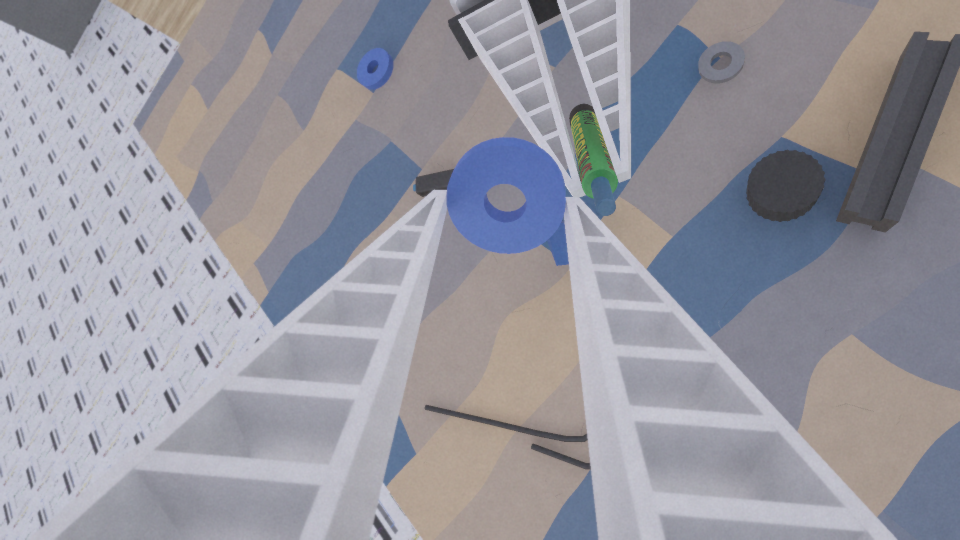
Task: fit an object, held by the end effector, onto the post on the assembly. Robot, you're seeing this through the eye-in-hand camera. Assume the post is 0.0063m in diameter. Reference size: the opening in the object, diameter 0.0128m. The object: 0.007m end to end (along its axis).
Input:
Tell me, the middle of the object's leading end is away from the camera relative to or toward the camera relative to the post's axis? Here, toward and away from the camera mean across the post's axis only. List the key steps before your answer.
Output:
Leading end at [507, 193], post at [606, 208]
Gap along the axis ≈ 4.4 mm
Pushed straight on, it lands at [507, 186]
Its miss has a component of 31.7 px toward the camera
Scale that way ≈ 2.82 px/mm
Offset = 31.7 / 2.82 = 11.2 mm
So: Toward
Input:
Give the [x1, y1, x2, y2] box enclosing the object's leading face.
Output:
[450, 136, 565, 242]
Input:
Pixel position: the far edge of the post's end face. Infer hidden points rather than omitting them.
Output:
[606, 215]
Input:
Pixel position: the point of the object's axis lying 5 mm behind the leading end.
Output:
[505, 200]
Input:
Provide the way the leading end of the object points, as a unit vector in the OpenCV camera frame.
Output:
[0.13, -0.57, 0.81]
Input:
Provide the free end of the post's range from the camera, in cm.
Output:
15.8 cm
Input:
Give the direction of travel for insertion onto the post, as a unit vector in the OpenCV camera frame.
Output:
[0.10, -0.58, 0.81]
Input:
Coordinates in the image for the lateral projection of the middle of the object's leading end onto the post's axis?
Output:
[607, 215]
